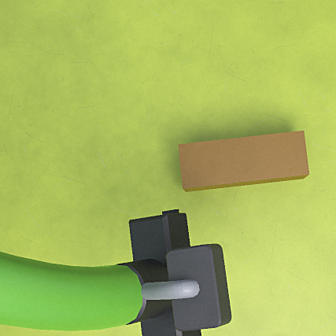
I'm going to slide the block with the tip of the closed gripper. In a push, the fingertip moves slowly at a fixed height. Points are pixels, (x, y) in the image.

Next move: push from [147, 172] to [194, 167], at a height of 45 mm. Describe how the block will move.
It slides along with almost no turn.
